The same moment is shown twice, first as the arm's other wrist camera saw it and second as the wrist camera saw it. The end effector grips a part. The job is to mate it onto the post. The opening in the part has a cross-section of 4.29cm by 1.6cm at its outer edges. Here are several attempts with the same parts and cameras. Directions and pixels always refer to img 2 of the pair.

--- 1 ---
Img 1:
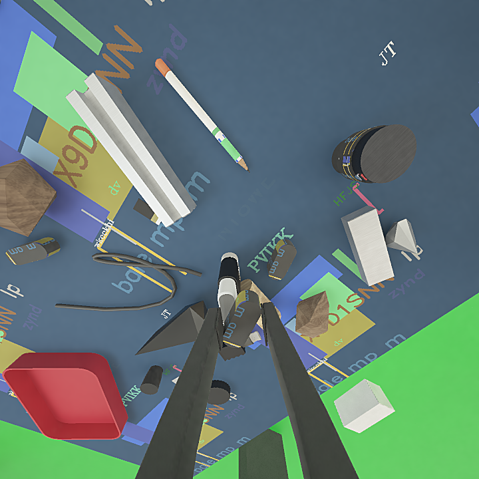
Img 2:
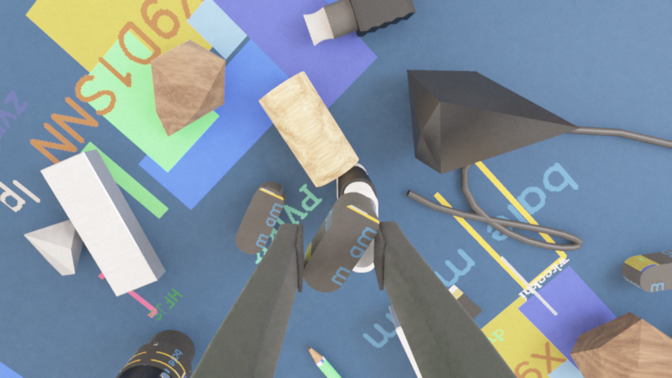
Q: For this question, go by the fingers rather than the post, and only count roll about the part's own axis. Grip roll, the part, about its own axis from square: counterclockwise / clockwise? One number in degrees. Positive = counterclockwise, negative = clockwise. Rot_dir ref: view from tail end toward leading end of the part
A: -31
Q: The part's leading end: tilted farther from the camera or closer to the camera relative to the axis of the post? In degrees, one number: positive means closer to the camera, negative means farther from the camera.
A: 5
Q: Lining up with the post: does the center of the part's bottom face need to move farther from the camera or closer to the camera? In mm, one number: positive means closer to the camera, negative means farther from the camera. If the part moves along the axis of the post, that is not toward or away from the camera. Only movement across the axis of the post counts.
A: -2.5
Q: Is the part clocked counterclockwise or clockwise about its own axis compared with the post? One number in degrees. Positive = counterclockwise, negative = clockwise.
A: -31
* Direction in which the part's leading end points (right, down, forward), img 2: [-0.02, -0.33, 0.94]

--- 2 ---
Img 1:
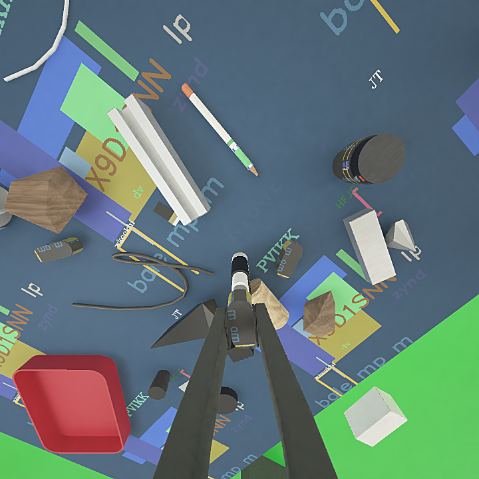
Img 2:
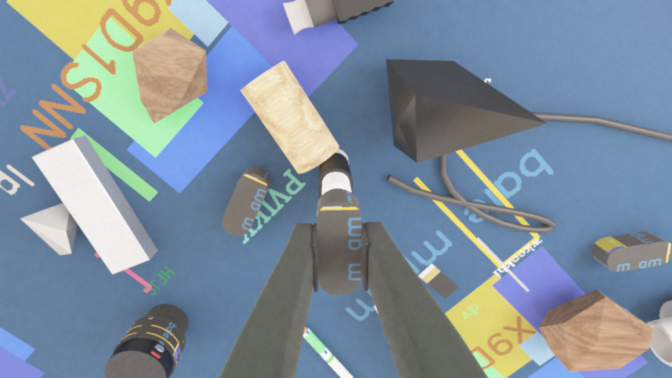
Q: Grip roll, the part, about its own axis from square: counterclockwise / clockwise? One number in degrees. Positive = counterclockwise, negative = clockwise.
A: 0
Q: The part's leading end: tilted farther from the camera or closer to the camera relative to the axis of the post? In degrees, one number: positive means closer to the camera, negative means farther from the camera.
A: 0
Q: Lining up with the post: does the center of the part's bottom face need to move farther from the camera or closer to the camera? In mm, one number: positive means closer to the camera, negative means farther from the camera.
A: 0.0
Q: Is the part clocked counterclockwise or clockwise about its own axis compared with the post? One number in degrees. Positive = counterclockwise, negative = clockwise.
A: 0
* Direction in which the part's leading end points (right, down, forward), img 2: [-0.02, -0.33, 0.94]

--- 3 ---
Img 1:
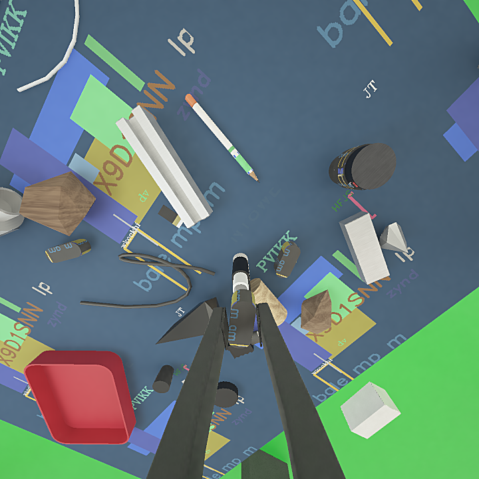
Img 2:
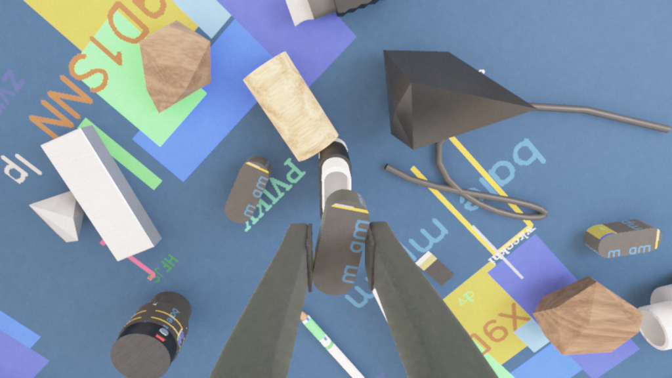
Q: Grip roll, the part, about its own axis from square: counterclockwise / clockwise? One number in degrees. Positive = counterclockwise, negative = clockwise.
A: -13
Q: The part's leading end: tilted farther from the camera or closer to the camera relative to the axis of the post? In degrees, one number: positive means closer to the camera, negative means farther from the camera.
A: -1
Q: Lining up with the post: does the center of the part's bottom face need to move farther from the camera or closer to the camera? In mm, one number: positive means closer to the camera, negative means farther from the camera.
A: 6.1
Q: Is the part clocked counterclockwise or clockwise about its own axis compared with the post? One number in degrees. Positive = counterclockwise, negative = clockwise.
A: -13
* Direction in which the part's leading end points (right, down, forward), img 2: [-0.04, -0.30, 0.95]

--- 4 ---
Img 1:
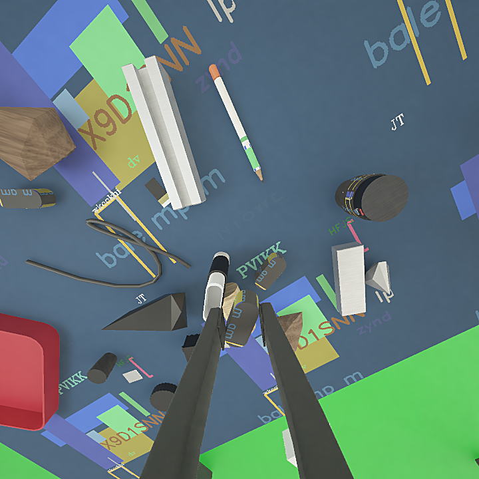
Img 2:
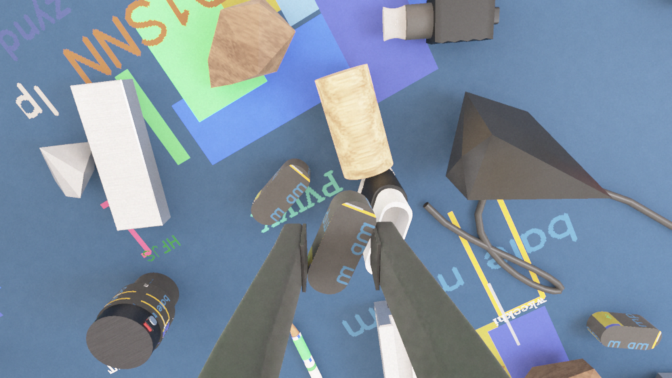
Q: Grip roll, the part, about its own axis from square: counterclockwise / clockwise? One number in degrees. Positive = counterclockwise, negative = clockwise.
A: -24
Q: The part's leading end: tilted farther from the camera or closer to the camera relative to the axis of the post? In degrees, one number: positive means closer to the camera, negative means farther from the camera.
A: -2
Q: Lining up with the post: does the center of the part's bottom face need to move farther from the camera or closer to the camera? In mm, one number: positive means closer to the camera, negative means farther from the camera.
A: -11.9
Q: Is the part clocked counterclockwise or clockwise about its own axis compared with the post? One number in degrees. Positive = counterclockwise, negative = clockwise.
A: -9
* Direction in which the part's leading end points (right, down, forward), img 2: [-0.08, -0.29, 0.96]

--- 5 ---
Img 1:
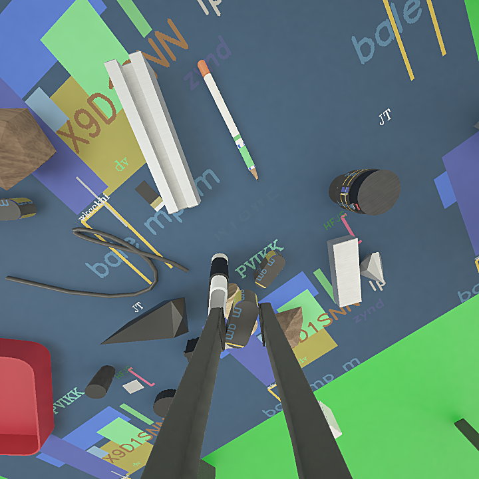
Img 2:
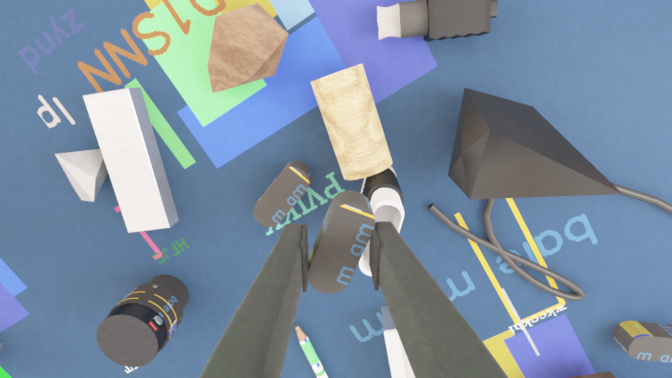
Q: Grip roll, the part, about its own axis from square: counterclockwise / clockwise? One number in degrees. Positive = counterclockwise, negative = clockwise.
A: -22
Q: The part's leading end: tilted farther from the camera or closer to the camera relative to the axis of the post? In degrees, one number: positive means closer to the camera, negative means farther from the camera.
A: 2
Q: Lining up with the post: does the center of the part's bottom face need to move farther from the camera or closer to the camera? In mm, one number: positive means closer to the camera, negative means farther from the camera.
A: -5.4
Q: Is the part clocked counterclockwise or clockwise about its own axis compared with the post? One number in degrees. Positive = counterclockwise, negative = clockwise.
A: -9
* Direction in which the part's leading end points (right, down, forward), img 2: [-0.02, -0.33, 0.94]
